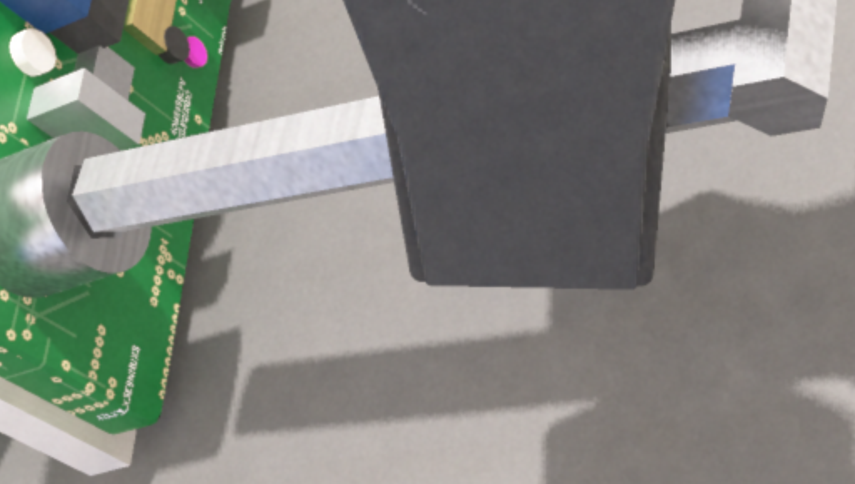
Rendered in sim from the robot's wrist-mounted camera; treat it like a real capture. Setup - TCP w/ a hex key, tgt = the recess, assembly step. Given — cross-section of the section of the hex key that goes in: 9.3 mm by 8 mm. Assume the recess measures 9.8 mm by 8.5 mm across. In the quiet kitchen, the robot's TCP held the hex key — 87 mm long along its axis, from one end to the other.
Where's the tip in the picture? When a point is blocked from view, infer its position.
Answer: (101, 196)
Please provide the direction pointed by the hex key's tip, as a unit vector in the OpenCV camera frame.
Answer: [-0.87, 0.10, 0.48]
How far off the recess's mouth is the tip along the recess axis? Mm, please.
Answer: 3 mm
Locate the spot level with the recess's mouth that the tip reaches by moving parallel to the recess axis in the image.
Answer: (83, 202)
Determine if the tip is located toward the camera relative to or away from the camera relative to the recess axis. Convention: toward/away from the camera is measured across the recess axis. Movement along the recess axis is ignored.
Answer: Toward
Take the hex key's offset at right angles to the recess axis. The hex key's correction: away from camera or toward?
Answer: Away from the camera.
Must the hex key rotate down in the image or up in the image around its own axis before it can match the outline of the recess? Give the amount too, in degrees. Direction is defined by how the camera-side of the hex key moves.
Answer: 0°
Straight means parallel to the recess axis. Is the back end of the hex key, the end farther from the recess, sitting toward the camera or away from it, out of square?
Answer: Toward the camera
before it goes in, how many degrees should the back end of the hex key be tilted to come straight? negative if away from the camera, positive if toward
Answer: -5°
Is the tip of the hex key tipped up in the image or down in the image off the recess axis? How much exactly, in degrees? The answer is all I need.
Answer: Up, 6°
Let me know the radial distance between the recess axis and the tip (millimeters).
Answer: 2 mm
